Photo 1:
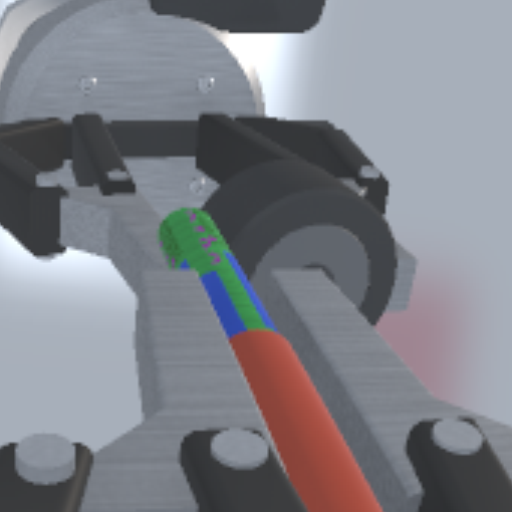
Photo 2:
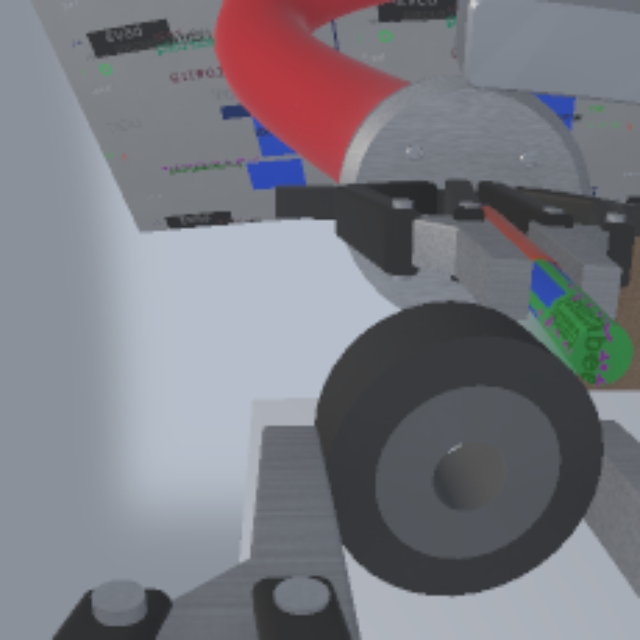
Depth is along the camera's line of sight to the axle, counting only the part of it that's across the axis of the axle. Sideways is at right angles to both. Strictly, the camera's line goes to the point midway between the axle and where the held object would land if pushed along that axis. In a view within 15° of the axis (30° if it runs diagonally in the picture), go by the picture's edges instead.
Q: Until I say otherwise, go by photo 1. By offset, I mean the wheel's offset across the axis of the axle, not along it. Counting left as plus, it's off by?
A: -23.2 mm
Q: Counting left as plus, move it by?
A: 23.2 mm
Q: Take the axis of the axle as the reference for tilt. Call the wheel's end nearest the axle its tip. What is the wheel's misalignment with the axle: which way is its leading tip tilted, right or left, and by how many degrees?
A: Right, 8 degrees
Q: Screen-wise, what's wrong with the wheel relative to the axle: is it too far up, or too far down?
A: It's too far down on the screen.
